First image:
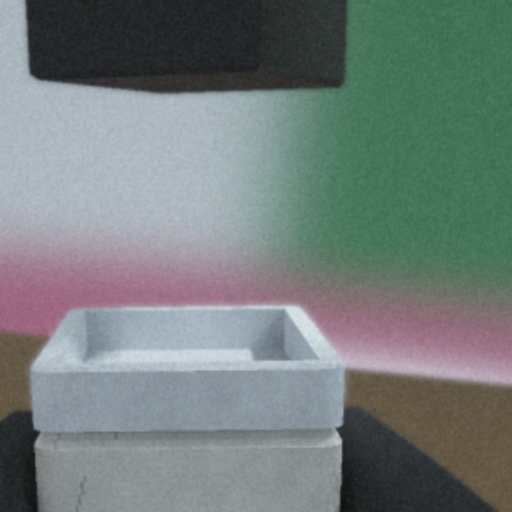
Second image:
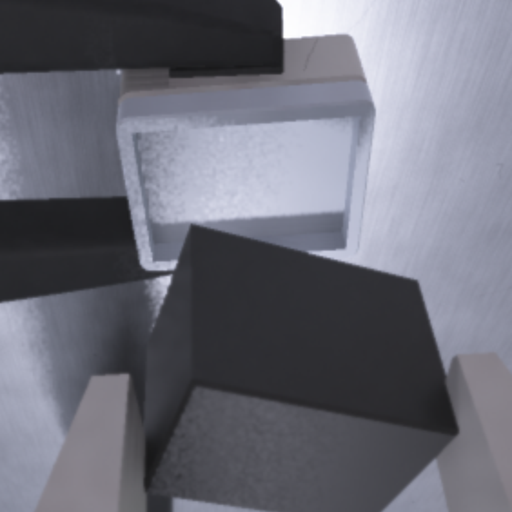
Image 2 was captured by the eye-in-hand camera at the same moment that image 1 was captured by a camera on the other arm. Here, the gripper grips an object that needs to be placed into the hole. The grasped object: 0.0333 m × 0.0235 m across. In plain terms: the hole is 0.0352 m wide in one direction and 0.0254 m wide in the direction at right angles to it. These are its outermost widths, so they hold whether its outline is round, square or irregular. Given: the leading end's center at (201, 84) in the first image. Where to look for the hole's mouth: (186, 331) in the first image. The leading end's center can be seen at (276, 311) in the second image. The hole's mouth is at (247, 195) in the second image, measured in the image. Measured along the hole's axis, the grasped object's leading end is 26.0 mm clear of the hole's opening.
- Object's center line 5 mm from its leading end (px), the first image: (201, 34)
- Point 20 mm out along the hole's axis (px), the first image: (184, 143)
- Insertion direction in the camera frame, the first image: [0.01, 0.95, 0.30]
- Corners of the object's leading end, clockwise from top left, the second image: (193, 225), (411, 279), (341, 379), (152, 340)
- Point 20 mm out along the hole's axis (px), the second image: (254, 275)
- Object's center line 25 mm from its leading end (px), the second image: (291, 449)
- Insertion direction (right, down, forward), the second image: [-0.02, -0.79, 0.61]
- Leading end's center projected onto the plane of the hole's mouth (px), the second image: (264, 204)
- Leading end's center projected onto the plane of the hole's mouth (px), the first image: (203, 327)
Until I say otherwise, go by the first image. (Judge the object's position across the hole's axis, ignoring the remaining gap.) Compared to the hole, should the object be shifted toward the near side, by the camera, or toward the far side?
Toward the near side, 2.9 mm.
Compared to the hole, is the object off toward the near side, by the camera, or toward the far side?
Toward the far side, 2.9 mm.
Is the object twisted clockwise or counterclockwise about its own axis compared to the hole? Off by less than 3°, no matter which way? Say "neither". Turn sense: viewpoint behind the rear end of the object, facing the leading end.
Clockwise
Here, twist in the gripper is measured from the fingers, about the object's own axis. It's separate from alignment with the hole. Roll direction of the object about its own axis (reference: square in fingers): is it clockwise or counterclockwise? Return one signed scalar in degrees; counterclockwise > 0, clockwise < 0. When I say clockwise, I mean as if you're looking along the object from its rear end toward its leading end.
-21
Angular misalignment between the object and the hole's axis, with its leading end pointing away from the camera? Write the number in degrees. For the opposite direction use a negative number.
0
